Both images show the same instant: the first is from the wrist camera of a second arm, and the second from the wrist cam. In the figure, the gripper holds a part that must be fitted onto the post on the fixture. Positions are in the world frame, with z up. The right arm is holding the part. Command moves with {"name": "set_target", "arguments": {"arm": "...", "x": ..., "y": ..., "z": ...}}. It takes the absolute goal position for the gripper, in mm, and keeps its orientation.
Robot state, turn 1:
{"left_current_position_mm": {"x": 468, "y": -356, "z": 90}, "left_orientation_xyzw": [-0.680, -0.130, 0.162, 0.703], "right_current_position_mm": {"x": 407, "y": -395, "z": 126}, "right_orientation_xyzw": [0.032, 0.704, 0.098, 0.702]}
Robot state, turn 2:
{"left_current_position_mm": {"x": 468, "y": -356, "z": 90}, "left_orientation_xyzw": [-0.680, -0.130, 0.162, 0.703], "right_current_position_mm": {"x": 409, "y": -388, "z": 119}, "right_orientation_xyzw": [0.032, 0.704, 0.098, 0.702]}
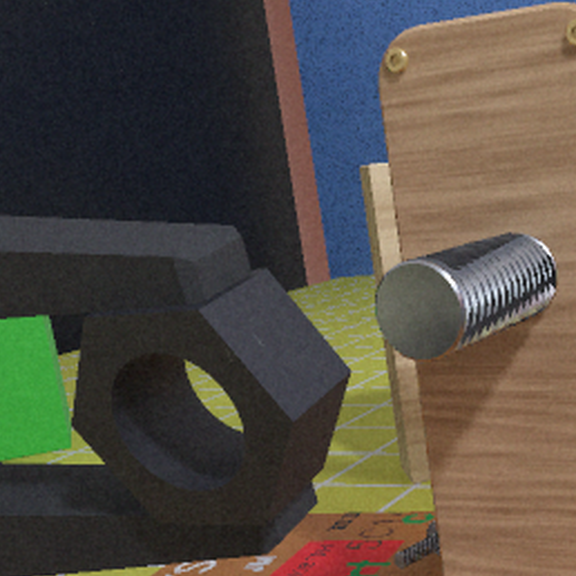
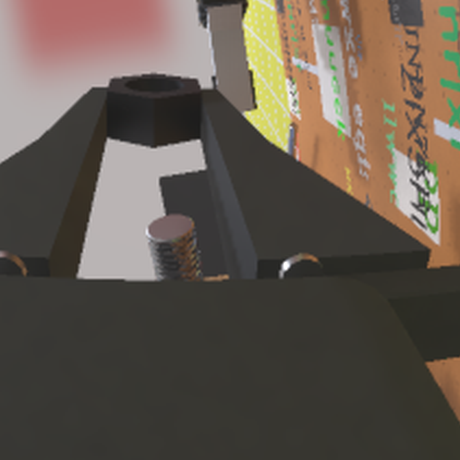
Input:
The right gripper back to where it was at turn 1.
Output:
{"name": "set_target", "arguments": {"arm": "right", "x": 407, "y": -395, "z": 126}}
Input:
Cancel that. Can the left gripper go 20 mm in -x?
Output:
{"name": "set_target", "arguments": {"arm": "left", "x": 448, "y": -356, "z": 90}}
